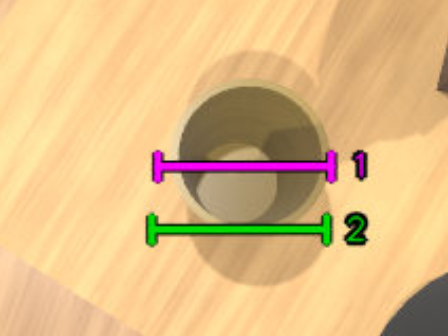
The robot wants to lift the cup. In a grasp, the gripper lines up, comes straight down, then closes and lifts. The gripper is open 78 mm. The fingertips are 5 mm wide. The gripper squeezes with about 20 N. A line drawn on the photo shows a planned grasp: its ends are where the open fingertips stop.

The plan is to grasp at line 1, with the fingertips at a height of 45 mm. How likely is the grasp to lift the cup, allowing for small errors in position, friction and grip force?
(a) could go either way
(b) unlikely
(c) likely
c
